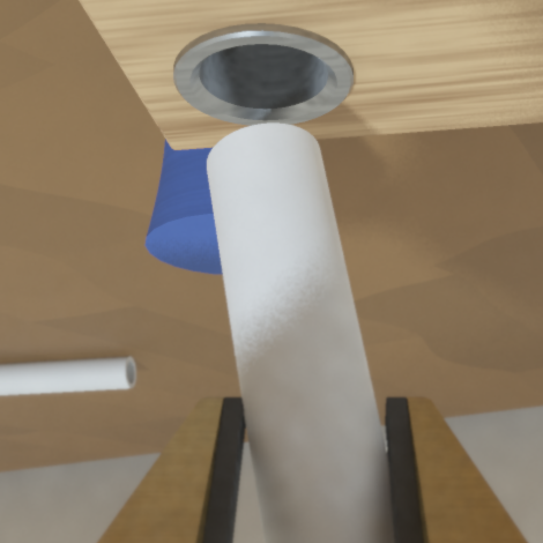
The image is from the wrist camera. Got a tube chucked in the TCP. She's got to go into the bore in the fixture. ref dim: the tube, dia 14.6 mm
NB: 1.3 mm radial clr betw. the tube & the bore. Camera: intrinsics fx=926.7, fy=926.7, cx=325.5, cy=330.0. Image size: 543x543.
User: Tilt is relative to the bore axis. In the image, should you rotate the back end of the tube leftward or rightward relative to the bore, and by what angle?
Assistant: Leftward, 8°

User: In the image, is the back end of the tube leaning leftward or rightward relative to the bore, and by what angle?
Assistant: Rightward, 8°

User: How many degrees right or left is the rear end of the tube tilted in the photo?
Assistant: 8° right.

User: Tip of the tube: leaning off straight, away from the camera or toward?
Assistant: Away

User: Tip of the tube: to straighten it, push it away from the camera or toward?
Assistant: Toward

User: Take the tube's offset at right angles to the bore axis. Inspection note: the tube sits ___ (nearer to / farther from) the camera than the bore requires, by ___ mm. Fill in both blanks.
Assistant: Nearer to, 2.7 mm
